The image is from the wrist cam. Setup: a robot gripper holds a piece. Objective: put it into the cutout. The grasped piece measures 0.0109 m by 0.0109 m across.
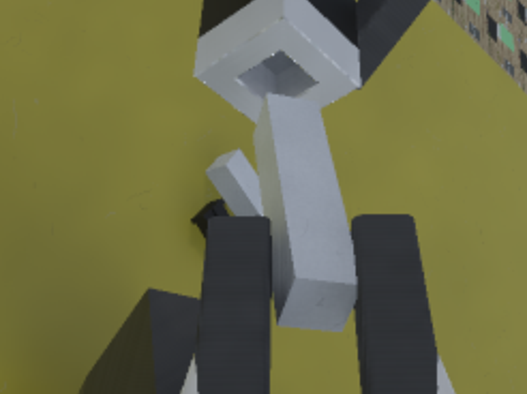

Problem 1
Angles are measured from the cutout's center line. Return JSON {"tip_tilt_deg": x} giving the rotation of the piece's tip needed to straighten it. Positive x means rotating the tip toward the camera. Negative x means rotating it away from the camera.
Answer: {"tip_tilt_deg": 12}
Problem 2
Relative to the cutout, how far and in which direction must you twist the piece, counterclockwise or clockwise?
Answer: Twist it 33° clockwise.
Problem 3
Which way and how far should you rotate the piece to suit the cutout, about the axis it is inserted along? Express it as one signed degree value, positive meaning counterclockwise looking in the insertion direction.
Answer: -33°
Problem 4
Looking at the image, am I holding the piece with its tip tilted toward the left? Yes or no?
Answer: Yes
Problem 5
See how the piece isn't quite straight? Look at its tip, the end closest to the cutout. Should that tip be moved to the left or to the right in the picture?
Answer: Right
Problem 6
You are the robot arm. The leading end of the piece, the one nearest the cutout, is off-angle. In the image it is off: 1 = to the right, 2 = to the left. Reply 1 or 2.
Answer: 2
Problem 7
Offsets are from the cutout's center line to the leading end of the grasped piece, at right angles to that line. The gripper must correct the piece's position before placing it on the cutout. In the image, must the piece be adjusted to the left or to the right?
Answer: To the left
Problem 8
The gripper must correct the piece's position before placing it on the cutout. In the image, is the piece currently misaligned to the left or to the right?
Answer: To the right
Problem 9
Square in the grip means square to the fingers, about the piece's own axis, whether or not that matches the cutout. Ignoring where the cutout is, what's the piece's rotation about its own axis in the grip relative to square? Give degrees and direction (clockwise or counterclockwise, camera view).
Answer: 16° clockwise
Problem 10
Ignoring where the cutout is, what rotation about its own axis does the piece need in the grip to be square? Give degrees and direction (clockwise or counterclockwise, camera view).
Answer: 16° counterclockwise
